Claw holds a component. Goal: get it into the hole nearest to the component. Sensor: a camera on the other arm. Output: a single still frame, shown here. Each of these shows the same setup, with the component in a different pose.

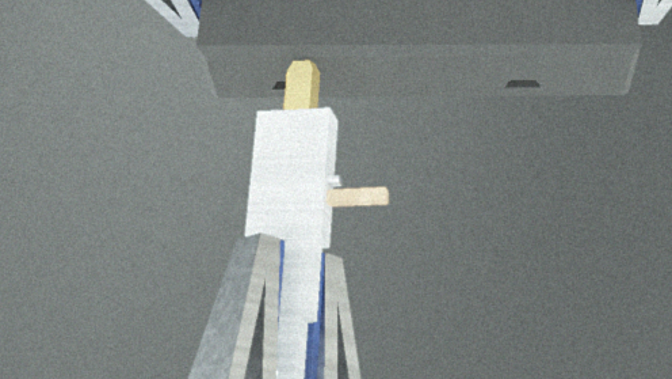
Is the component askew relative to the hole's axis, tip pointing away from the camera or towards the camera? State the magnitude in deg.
7° towards
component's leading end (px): (302, 62)

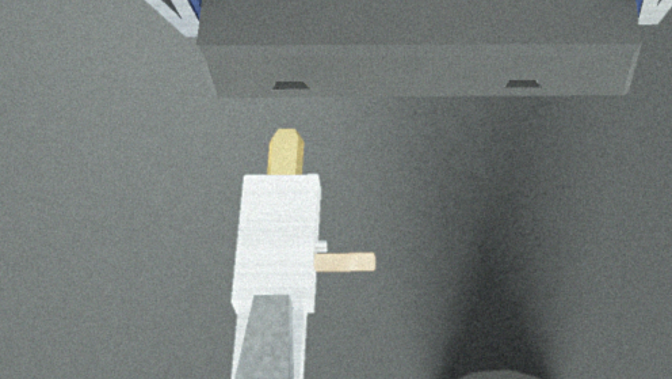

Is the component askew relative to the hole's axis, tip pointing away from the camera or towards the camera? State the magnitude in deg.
0°
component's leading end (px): (287, 131)

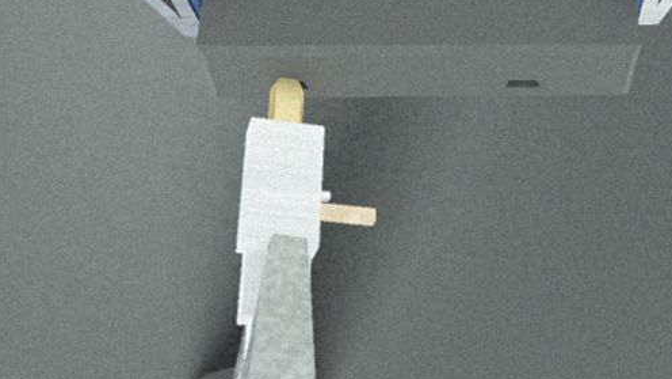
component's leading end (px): (288, 80)

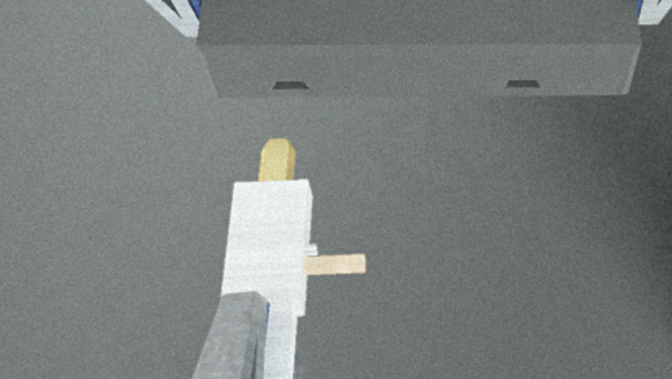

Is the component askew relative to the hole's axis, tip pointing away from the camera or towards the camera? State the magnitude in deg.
5° away
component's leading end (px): (278, 141)

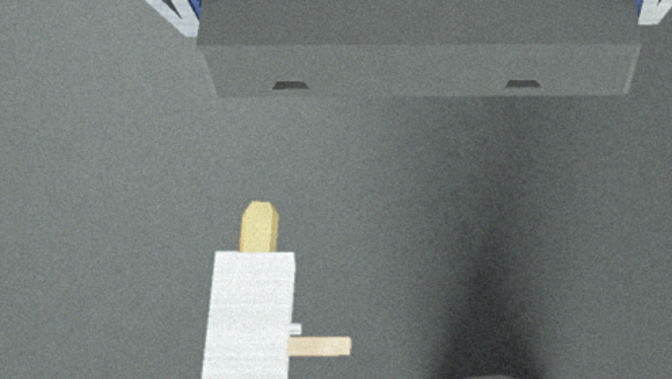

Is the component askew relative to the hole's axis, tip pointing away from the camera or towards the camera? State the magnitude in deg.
0°
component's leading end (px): (261, 203)

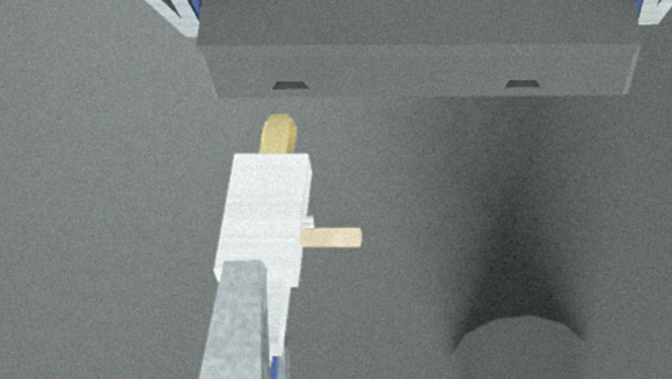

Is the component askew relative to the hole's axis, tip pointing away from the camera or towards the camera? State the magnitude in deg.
7° away
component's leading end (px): (280, 116)

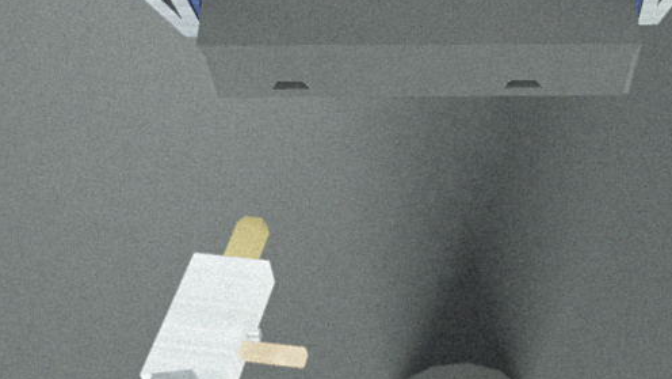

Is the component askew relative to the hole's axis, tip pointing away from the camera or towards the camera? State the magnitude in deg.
13° away
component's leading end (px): (254, 219)

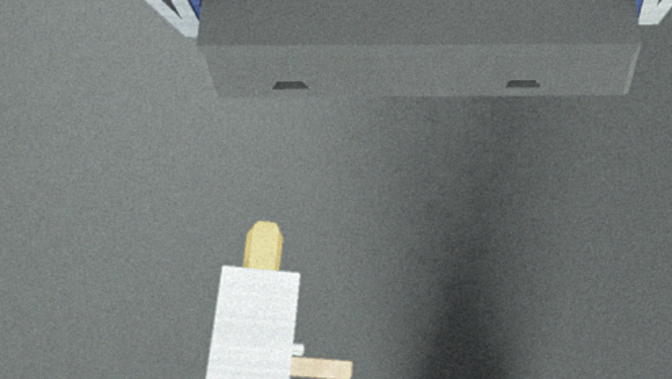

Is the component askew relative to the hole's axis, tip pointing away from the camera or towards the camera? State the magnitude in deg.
5° away
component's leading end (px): (266, 224)
